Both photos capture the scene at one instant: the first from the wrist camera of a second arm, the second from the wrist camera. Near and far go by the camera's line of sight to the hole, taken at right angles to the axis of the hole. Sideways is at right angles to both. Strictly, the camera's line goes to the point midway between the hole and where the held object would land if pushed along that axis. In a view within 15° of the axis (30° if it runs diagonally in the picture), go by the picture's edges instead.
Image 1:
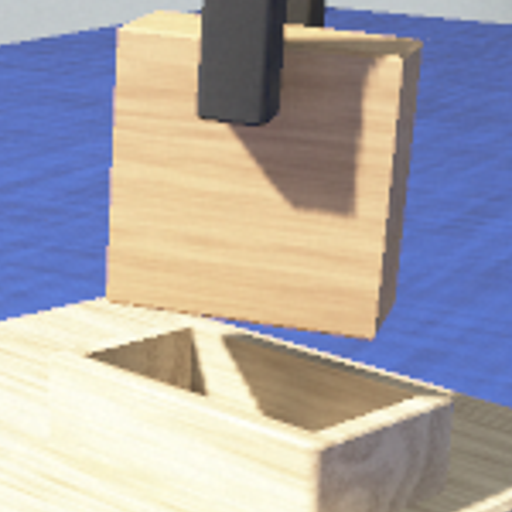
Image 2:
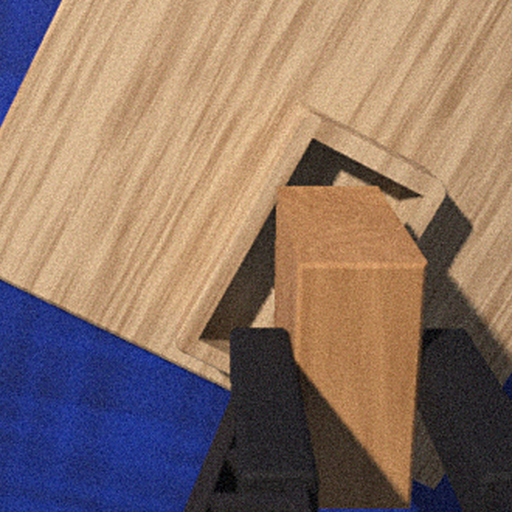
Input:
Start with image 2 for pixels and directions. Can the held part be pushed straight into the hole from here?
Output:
Not yet. Roll the held part 28 degrees clockwise, as seen from its back end. Then push it straight in.
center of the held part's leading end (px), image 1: (252, 305)
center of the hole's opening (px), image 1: (247, 374)
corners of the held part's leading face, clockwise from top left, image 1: (111, 303), (145, 274), (389, 308), (369, 340)
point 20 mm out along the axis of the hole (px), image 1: (254, 218)
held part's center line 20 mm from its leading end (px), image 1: (264, 146)
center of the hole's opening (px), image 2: (308, 269)
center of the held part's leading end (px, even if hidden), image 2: (322, 287)
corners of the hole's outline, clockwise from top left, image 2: (312, 137), (424, 196), (305, 392), (197, 339)
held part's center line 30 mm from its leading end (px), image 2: (352, 378)
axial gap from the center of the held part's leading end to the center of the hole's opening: 8.7 mm
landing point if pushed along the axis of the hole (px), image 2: (315, 269)
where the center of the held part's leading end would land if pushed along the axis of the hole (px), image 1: (249, 372)
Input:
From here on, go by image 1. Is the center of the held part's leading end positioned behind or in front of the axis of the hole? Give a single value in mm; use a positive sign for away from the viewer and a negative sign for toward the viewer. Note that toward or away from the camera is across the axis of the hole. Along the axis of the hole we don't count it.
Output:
1.0
